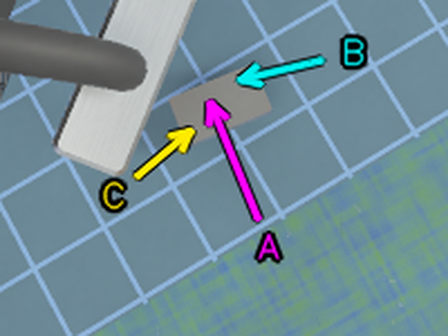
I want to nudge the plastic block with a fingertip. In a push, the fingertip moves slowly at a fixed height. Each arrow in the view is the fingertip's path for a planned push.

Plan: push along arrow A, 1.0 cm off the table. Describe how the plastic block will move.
It slides, and turns clockwise by about 35° (seen from above).
